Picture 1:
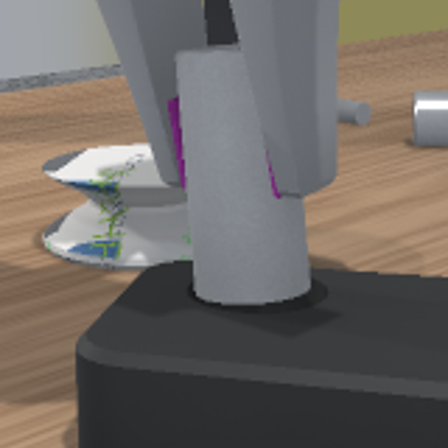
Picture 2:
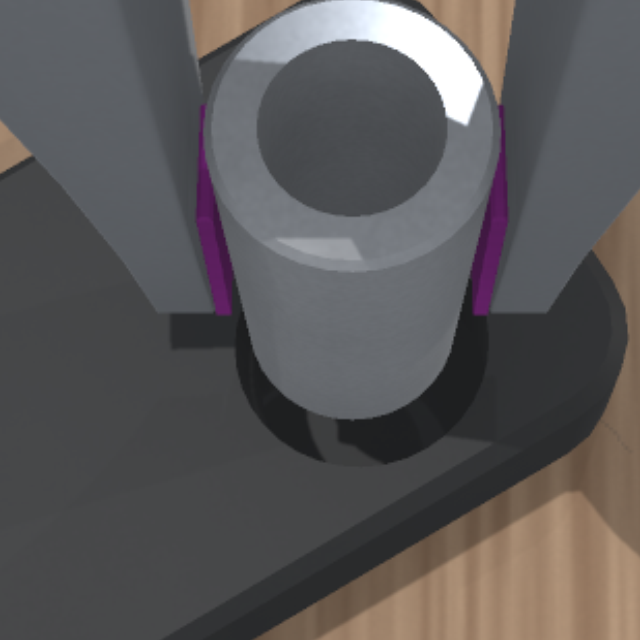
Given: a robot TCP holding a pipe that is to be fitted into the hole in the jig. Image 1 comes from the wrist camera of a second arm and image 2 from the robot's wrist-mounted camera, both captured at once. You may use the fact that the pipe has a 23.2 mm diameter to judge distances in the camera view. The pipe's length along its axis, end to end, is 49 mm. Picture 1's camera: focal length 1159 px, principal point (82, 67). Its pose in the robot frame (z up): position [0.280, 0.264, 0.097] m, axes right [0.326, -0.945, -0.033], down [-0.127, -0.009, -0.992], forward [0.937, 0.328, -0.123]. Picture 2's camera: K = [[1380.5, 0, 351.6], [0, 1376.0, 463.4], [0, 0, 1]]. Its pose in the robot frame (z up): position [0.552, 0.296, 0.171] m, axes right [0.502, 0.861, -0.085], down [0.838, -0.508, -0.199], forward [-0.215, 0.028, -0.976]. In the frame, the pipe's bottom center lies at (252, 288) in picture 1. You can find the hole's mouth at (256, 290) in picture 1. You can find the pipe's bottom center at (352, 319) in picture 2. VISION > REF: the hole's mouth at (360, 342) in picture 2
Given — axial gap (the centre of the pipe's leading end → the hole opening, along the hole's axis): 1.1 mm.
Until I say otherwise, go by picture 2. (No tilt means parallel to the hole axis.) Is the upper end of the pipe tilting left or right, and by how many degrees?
Right, 5 degrees
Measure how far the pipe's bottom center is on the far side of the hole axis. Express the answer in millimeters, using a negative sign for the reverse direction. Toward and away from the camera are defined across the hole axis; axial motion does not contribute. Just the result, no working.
2.5
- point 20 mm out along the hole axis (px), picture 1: (255, 194)
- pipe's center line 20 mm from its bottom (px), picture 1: (244, 190)
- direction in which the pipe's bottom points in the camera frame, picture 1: [0.09, 0.99, 0.06]
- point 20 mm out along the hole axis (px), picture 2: (344, 284)
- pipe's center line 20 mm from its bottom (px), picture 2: (352, 257)
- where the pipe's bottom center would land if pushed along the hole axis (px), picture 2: (353, 322)
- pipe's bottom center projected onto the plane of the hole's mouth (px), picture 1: (252, 293)
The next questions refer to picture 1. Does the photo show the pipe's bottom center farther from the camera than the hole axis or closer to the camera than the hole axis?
closer
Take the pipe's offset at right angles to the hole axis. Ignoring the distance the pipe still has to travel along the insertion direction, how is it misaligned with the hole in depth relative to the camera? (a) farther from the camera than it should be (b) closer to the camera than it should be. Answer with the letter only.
b
